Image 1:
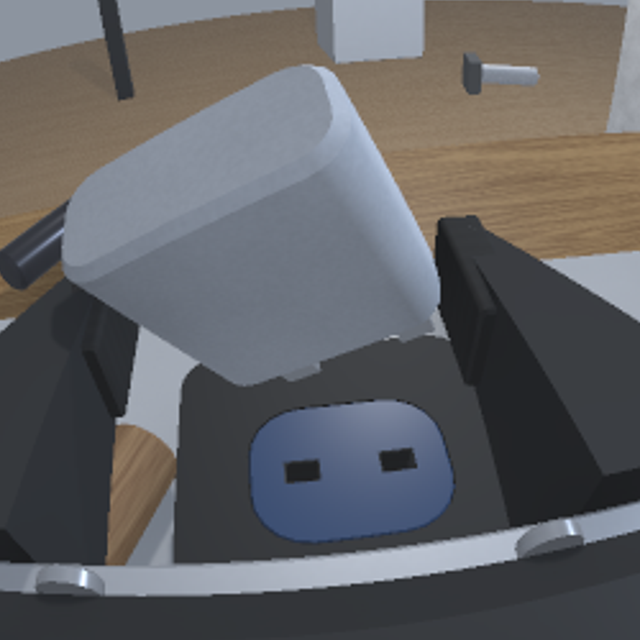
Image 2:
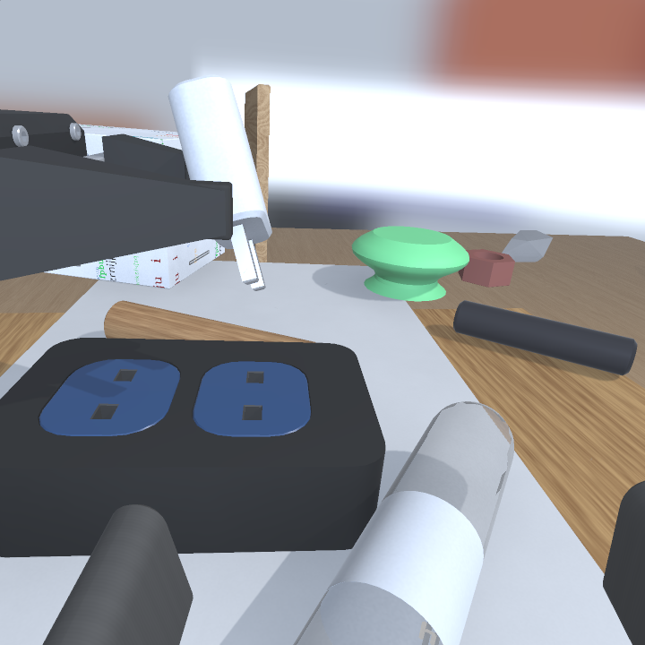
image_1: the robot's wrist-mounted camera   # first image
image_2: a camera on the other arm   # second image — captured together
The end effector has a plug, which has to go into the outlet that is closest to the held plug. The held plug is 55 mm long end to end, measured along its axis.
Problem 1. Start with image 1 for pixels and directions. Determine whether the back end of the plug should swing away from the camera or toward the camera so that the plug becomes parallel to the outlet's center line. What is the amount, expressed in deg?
away, 22°
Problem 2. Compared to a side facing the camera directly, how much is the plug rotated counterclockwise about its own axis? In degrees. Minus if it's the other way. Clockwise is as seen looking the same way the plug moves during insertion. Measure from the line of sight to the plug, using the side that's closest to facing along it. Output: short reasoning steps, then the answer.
Across its bottom, its midline runs from (289,373) to (433,321)
Square to the camera, that would run from (302,402) to (415,294)
So it's rolled about 28° clockwise
Answer: -28
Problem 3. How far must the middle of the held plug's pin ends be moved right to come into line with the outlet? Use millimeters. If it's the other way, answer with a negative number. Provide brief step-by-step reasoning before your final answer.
Bottom at (359,348), outlet at (350,465)
Gap along the axis ≈ 38.1 mm
Pushed straight in, it lands at (355,464)
Its miss has a component of 5.1 px right
Scale that way ≈ 4.38 px/mm
Offset = 5.1 / 4.38 = 1.2 mm
Answer: -1.2
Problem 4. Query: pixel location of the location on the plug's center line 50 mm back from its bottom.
(203,188)
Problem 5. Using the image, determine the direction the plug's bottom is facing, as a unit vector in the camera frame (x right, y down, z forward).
[0.46, 0.42, 0.78]
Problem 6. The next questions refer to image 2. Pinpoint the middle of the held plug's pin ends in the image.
(255,286)
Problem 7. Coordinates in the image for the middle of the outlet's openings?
(253,393)
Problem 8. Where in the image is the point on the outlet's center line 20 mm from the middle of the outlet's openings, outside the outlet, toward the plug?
(254,339)
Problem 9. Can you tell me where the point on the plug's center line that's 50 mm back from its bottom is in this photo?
(212,124)
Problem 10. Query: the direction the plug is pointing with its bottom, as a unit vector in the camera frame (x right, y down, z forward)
[0.26, 0.97, 0.00]
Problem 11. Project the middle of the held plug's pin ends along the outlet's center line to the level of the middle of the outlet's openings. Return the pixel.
(254,395)
